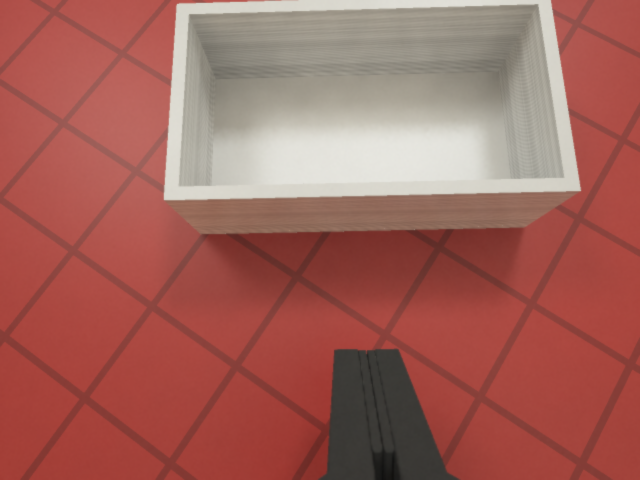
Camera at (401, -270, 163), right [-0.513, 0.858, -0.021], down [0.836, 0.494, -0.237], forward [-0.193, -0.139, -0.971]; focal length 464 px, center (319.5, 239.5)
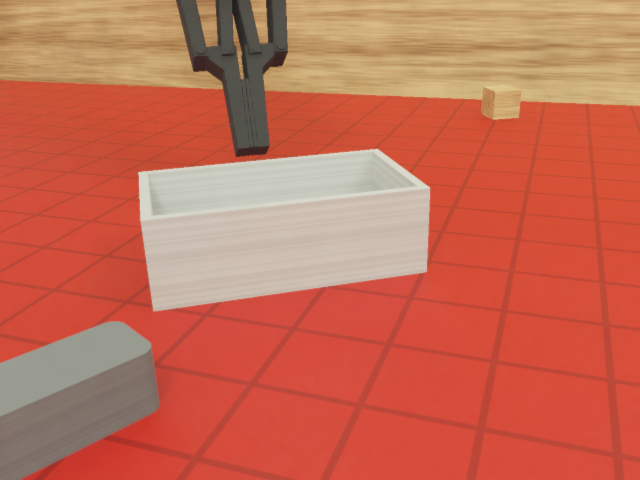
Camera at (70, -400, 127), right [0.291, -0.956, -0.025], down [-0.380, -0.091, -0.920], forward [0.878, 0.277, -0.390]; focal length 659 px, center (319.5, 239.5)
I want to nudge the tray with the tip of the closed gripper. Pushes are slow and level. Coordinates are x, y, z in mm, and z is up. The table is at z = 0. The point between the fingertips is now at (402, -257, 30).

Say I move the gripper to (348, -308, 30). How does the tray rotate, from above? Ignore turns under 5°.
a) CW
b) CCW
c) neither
a

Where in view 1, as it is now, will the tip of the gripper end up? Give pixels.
(310, 140)

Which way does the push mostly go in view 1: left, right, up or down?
up

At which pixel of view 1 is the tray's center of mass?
(360, 129)

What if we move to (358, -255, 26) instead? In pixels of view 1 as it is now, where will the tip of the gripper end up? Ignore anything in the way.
(443, 251)

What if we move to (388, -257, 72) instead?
(418, 327)

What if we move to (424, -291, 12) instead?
(233, 382)
